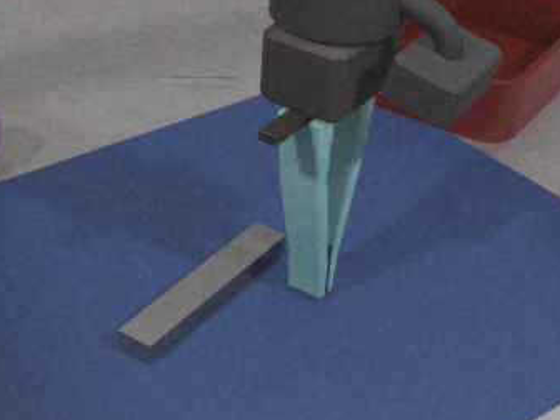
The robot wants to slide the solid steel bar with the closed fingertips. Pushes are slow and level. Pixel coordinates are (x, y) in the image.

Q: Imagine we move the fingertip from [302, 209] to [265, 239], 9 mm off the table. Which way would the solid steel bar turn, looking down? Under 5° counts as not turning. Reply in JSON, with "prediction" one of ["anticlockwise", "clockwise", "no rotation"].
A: {"prediction": "no rotation"}
